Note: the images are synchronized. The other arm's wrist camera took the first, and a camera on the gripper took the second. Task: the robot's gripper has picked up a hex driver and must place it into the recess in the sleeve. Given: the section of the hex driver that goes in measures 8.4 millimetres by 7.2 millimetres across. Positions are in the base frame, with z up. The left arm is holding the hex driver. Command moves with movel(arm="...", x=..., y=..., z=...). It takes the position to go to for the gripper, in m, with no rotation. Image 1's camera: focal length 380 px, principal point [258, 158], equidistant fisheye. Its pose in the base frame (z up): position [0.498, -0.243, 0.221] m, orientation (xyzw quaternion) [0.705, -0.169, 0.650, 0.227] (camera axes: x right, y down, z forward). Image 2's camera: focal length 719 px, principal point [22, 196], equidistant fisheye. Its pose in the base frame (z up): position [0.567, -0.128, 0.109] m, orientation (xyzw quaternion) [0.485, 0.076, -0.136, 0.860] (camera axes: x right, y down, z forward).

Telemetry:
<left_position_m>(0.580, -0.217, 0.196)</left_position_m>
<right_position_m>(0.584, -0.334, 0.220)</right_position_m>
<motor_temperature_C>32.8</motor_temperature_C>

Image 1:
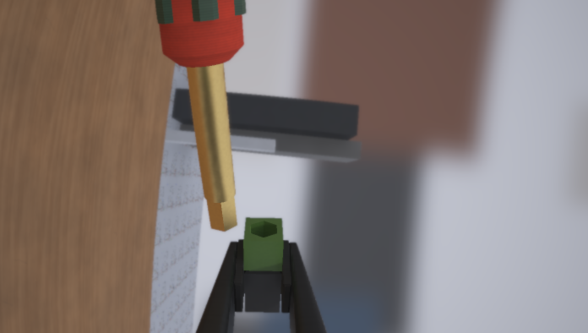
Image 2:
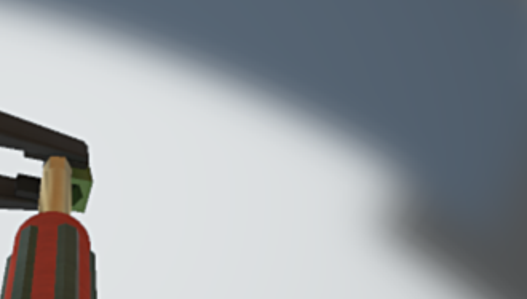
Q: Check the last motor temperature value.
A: 32.8 C
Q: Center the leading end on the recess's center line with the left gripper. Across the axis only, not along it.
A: movel(arm="left", x=0.587, y=-0.217, z=0.207)
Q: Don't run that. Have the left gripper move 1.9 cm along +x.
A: movel(arm="left", x=0.599, y=-0.217, z=0.196)
